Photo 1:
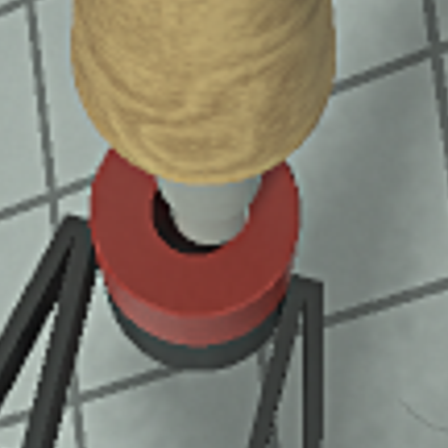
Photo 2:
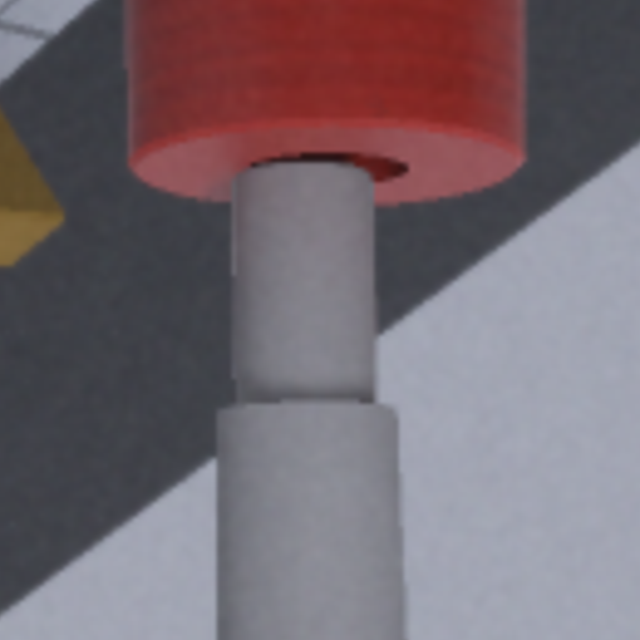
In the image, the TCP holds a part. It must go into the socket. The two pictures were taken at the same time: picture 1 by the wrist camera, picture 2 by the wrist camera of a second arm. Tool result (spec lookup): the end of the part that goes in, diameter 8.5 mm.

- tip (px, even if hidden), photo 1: (210, 207)
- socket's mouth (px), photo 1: (195, 211)
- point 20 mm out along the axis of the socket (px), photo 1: (192, 154)
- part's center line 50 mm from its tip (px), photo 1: (203, 33)
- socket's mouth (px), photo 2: (326, 170)
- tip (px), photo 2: (301, 176)
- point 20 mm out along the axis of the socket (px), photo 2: (331, 511)
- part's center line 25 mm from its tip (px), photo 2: (310, 598)
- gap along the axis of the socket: 0.2 mm
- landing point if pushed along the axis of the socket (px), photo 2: (301, 173)
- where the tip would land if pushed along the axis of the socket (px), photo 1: (210, 207)
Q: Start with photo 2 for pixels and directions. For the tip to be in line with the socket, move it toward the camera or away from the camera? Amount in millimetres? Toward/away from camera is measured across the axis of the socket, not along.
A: toward, 0.8 mm
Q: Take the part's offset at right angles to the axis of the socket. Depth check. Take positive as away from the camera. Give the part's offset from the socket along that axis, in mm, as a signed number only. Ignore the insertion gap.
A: +0.8
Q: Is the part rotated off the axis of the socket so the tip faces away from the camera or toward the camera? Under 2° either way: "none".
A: none
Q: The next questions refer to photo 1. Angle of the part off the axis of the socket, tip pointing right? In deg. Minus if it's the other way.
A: 0
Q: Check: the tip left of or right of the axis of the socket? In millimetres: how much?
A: right, 1.7 mm
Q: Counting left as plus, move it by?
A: 1.7 mm
